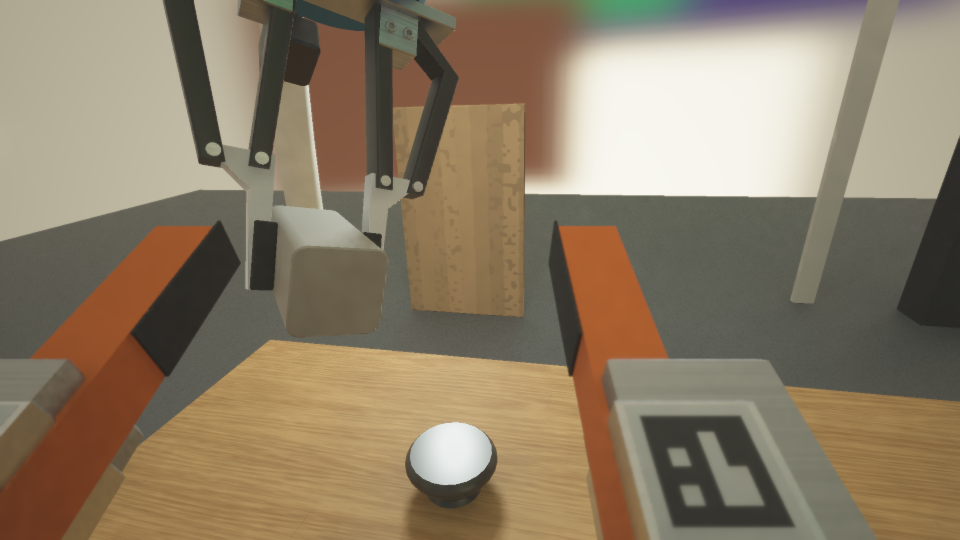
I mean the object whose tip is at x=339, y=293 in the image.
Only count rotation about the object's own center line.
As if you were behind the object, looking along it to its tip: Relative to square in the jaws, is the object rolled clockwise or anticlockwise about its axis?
Clockwise
